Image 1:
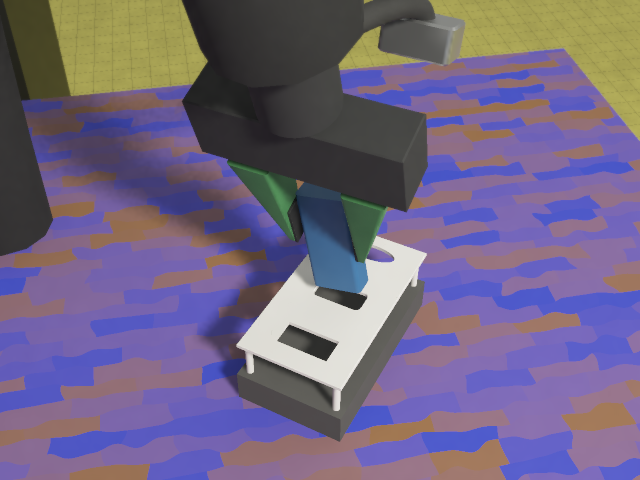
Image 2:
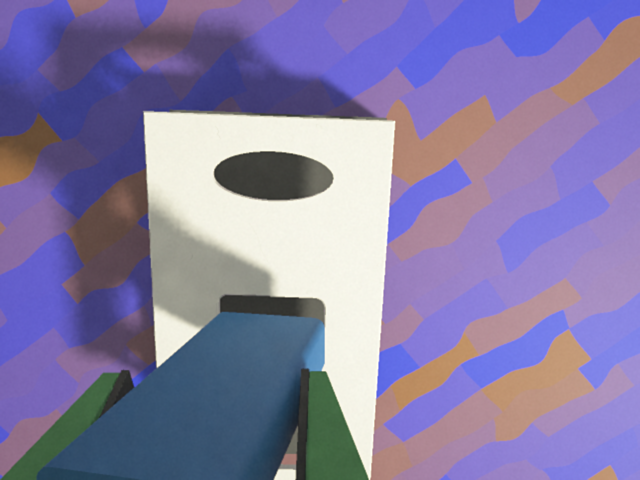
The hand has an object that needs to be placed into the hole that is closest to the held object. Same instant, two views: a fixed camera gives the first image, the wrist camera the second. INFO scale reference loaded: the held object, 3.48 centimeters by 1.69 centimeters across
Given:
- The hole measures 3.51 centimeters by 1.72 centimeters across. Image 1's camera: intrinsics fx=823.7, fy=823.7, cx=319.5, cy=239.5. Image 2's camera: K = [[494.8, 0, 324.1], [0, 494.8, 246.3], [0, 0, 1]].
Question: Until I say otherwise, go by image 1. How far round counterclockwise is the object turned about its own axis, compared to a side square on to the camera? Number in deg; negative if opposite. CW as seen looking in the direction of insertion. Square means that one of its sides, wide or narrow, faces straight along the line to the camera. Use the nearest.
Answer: -31
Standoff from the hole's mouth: 13.2 mm
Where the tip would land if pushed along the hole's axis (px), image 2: (273, 323)
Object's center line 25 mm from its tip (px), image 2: (240, 379)
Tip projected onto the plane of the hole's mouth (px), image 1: (341, 295)
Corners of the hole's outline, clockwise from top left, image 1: (323, 277), (368, 294), (358, 310), (312, 293)
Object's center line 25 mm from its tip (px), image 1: (336, 252)
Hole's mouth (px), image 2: (271, 321)
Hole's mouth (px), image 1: (340, 294)
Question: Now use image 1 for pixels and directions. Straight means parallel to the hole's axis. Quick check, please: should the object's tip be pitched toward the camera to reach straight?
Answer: No
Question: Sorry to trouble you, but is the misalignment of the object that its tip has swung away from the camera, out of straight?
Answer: No
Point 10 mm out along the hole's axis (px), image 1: (340, 283)
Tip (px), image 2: (269, 340)
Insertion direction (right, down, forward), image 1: [0.00, 0.74, 0.67]
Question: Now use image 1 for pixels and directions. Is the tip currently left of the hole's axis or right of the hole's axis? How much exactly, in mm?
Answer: 0.5 mm right
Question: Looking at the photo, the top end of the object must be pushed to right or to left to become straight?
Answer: right
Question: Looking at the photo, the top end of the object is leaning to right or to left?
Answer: left
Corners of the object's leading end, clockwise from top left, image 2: (214, 311), (324, 318), (325, 371), (217, 361)
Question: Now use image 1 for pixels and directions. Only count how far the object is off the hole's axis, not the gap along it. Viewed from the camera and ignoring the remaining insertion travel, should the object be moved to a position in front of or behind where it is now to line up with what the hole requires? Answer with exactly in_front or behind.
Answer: behind
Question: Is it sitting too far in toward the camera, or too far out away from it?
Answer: Too far in toward the camera
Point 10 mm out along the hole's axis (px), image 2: (267, 333)
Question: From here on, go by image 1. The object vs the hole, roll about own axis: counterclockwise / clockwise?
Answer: Counterclockwise
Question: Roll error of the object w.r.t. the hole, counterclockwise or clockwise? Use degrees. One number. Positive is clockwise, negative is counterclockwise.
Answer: -3
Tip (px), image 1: (341, 281)
